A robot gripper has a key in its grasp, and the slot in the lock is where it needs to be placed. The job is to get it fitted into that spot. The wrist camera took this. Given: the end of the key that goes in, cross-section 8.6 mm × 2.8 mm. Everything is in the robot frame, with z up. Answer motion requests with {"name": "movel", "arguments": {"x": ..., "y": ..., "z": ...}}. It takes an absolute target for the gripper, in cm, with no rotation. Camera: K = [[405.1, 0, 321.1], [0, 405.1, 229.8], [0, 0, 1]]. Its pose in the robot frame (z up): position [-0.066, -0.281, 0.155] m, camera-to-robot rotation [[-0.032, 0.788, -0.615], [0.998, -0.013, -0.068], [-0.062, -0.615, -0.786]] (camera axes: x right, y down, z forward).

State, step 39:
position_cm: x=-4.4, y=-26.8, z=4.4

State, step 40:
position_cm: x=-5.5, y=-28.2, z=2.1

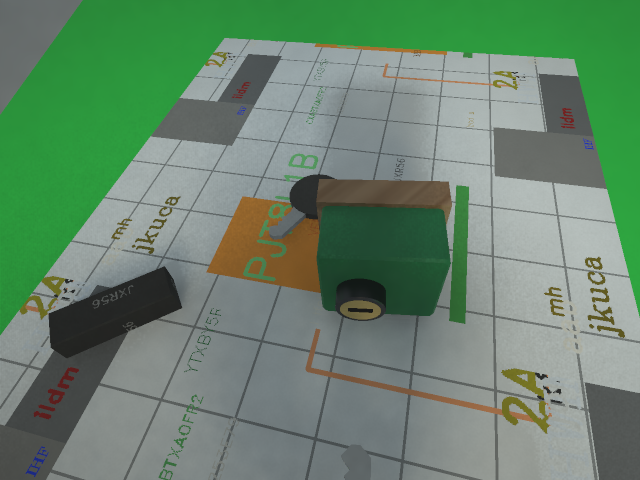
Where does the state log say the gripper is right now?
x=-5.5, y=-28.2, z=2.1

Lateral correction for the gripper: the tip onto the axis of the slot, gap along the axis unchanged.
{"name": "movel", "arguments": {"x": -5.5, "y": -28.2, "z": 2.1}}
